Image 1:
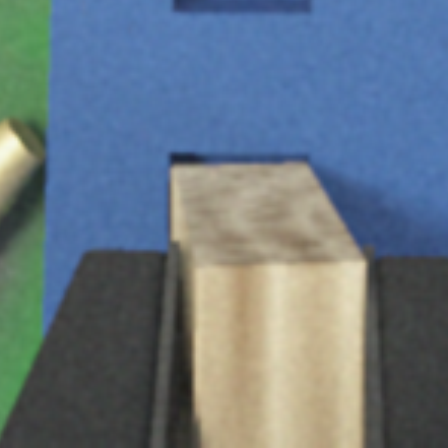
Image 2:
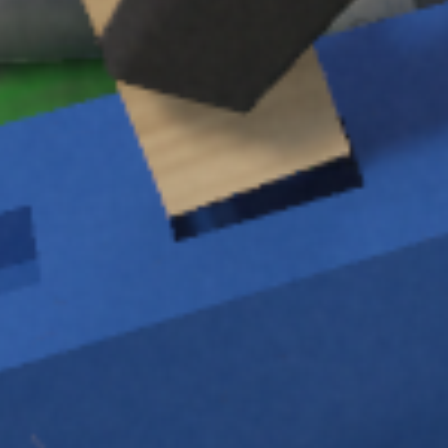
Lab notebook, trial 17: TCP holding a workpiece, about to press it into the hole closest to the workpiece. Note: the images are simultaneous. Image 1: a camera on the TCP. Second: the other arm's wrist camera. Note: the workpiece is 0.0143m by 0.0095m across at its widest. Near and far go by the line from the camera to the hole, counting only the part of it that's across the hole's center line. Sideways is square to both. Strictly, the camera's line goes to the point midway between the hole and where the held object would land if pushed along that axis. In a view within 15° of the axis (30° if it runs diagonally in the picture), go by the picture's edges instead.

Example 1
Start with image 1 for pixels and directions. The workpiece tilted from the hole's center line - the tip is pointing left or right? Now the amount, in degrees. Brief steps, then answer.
Tip at (238,269)
20 mm back along its center line: (277,391)
If it were straight, that would be at (244,420)
The difference has a component of 34.5 px right
At about 17.97 px/mm, that's 34.5 / 17.97 = 1.9 mm
Its tail end leans asin(1.9 / 20) = 5° that way, so its tip points left
Final answer: 5° left
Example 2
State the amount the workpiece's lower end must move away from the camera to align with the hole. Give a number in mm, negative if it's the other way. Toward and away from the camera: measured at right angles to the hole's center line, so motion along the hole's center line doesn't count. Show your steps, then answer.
Image 1: tip at (238,269), hole at (237,259)
Image 2: tip at (253,157), hole at (260,176)
Let g be the gap along the axis, d the offset away from image 1's camera, and s the offset to the right in image 1
s ≈ 0.0 mm
In image 1 it looks 0.6 mm out along the axis: 0.37 g + 0.93 d = 0.6
In image 2 it looks 1.6 mm out along the axis: 0.8 g + 0.04 d + 0.6 s = 1.6
Solving: g = 2.0 mm, d = -0.2 mm
Final answer: 0.2
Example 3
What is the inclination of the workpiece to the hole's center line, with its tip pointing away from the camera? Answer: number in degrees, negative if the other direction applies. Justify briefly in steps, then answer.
If it were straight, the workpiece would be seen about 22° from end-on
It's seen about 19° from end-on
Its tail end leans 22 - 19 = 3° towards the camera, so its tip points away from the camera
Final answer: 3
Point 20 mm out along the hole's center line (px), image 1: (243,403)
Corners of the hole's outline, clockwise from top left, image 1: (168,153), (309,153), (306,366), (164,366)
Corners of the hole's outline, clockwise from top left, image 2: (157,168), (341,115), (365,185), (174,242)
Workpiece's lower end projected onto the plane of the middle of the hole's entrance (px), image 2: (259,177)
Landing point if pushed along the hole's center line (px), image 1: (237,257)
